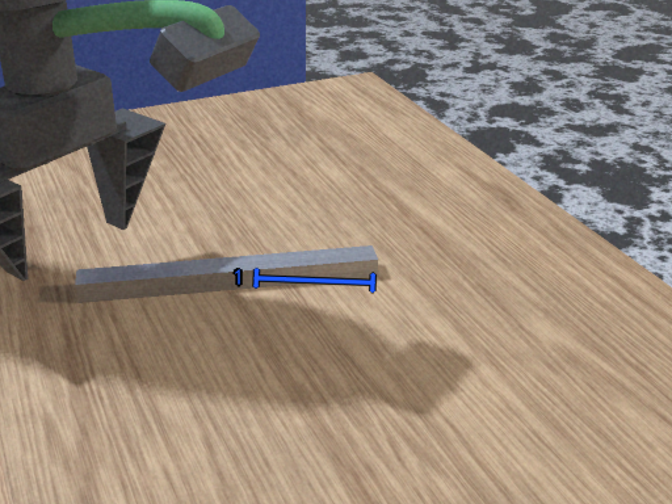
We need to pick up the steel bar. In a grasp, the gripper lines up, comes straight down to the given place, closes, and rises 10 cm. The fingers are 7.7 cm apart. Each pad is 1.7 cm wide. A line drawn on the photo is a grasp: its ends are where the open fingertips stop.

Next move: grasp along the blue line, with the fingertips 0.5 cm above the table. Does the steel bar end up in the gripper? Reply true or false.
false
